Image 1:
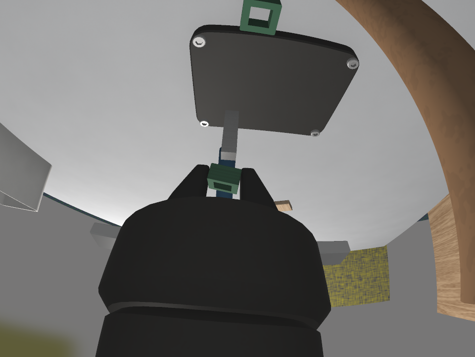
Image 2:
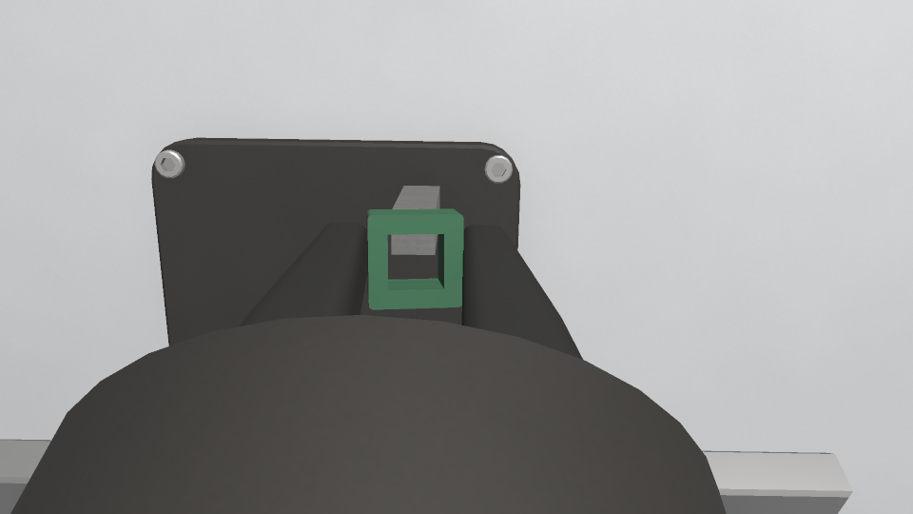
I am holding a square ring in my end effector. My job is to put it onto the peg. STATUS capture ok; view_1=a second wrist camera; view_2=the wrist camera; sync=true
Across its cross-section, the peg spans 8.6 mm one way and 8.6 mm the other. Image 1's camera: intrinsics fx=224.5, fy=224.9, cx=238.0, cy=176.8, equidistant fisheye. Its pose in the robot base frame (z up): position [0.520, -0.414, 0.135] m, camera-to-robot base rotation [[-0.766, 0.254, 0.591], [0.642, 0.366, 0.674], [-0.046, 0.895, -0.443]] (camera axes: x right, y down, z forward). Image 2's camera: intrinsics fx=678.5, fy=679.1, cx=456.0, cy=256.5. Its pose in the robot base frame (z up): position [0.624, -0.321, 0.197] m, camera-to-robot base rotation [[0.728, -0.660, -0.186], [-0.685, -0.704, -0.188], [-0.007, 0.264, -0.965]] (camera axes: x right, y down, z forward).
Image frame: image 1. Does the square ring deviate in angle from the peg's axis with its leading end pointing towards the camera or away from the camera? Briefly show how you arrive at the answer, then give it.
If it were straight, the square ring would be seen about 63° from end-on
It's seen about 68° from end-on
Its back end leans 68 - 63 = 5° away from the camera, so its leading end points towards the camera
So: towards
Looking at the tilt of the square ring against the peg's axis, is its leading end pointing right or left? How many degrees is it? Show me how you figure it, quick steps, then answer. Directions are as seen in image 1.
Leading end at [226, 171]
10 mm back along its center line: [222, 189]
If it were straight, that would be at [225, 188]
The difference has a component of 2.9 px left
At about 1.92 px/mm, that's 2.9 / 1.92 = 1.5 mm
Its back end leans asin(1.5 / 10) = 9° that way, so its leading end points right
So: 9° right
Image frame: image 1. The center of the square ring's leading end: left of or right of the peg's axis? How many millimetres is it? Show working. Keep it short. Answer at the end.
Leading end at [226, 171], peg at [228, 156]
Gap along the axis ≈ 10.6 mm
Pushed straight on, it lands at [227, 155]
Its miss has a component of 0.9 px left
Scale that way ≈ 1.77 px/mm
Offset = 0.9 / 1.77 = 0.5 mm
So: 0.5 mm left
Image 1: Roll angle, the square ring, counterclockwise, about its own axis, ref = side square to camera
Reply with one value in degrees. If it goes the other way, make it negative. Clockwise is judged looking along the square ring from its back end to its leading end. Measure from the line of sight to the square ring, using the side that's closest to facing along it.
5
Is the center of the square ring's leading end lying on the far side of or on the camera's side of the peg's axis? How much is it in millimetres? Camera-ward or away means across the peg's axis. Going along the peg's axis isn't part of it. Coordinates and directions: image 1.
1.1 mm to the camera's side
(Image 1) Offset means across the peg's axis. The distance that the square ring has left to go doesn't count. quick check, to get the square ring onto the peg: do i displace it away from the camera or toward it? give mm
away from the camera, 1.1 mm
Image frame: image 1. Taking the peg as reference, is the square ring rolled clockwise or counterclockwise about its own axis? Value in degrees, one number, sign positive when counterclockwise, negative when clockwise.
0
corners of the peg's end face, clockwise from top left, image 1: [220, 151], [236, 152], [235, 160], [220, 159]
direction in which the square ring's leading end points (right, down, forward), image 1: [0.21, -0.91, 0.36]
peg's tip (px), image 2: [413, 233]
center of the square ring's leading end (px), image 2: [411, 253]
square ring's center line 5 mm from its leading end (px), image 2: [414, 258]
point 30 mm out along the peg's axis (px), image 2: [399, 278]
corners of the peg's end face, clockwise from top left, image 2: [390, 211], [435, 212], [434, 255], [391, 254]
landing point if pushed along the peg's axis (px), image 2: [415, 239]
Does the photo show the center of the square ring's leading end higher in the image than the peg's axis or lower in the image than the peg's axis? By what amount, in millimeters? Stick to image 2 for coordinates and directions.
1.2 mm lower
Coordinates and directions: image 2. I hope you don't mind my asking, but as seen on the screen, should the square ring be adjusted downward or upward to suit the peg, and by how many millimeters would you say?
Upward, 1.2 mm
